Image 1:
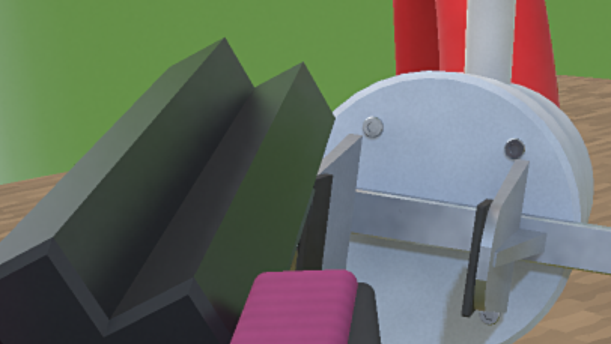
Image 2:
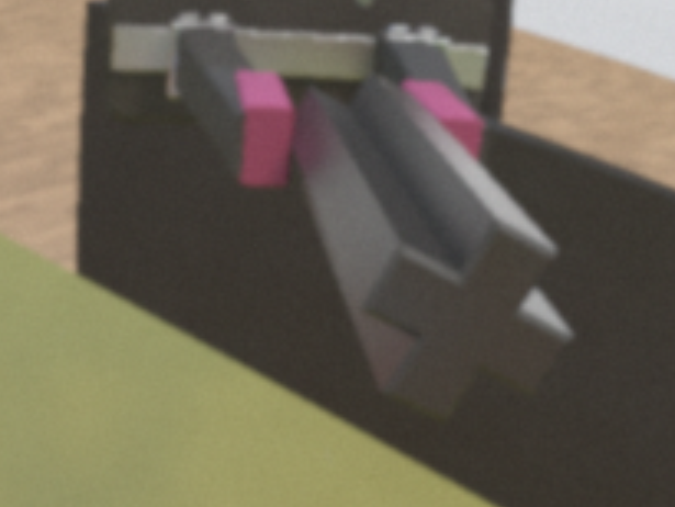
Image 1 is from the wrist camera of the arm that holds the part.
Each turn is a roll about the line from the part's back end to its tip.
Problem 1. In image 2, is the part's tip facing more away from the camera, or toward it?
Toward

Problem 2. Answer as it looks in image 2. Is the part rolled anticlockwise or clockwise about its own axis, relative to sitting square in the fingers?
Clockwise

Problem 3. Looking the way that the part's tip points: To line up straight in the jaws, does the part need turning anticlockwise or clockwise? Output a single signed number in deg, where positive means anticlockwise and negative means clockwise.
-25

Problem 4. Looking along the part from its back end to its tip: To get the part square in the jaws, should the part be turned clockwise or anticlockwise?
Clockwise
